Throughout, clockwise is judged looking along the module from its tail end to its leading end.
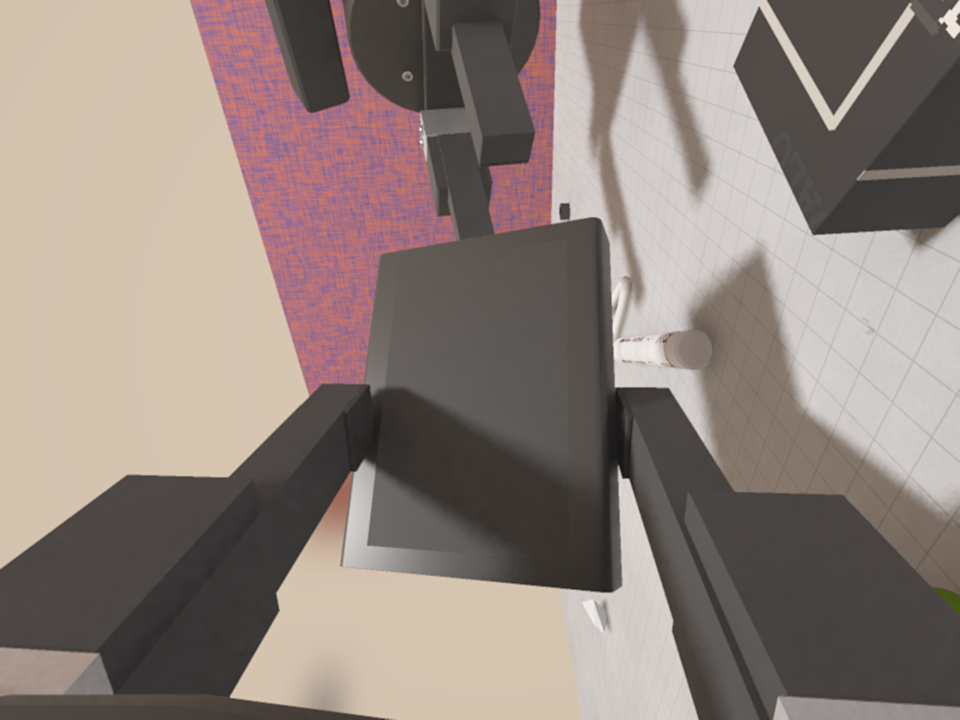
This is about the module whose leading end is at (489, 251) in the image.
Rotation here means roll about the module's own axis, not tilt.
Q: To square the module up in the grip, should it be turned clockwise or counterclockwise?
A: clockwise
